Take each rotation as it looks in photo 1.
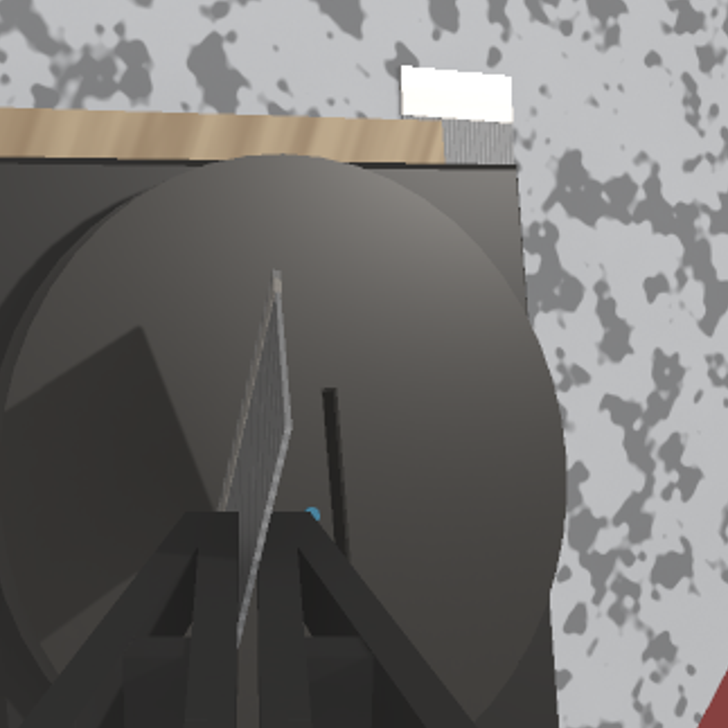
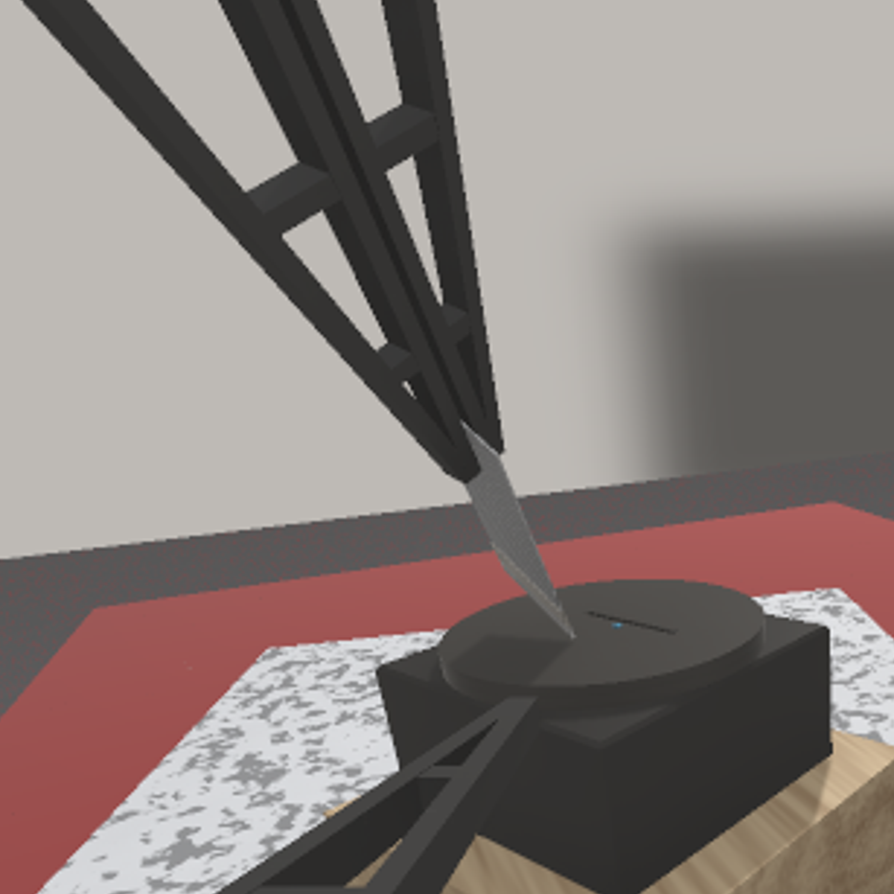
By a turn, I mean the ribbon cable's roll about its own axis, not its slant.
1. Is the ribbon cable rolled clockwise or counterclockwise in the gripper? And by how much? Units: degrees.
Clockwise, 12 degrees
